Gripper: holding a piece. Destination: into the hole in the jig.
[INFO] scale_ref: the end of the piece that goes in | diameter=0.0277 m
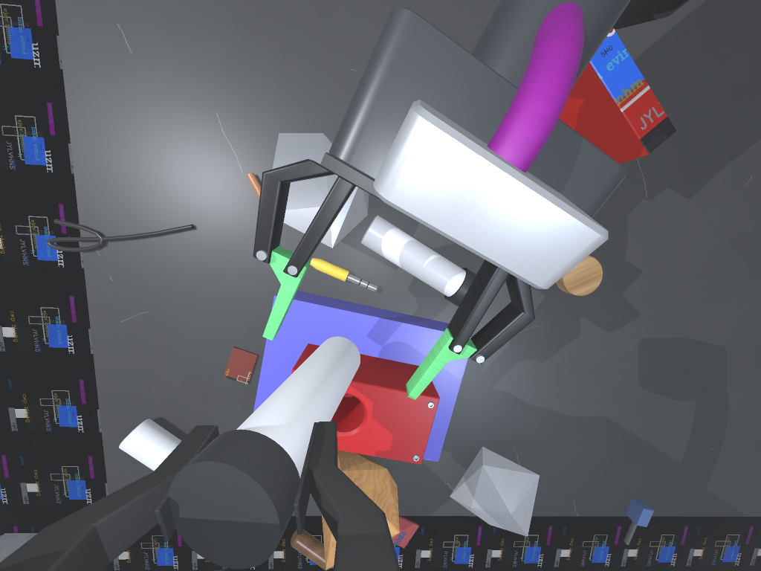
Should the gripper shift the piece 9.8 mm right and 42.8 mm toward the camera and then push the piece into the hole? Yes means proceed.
No. That move goes the wrong way. Tilt the piece's tail end 11° right and 3° toward the camera, pivoting on its tip. Shift the piece 9.8 mm right and 42.8 mm away from the camera. Then slide it straight in.
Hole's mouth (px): [343, 415]
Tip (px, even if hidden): [339, 356]
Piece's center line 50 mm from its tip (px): [306, 401]
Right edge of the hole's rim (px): [364, 418]
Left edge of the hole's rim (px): [322, 411]
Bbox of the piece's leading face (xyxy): [321, 338, 358, 374]
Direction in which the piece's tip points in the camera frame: [0.16, -0.16, 0.98]
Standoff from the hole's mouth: 5.0 mm
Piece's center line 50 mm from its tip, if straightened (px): [328, 401]
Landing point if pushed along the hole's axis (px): [340, 353]
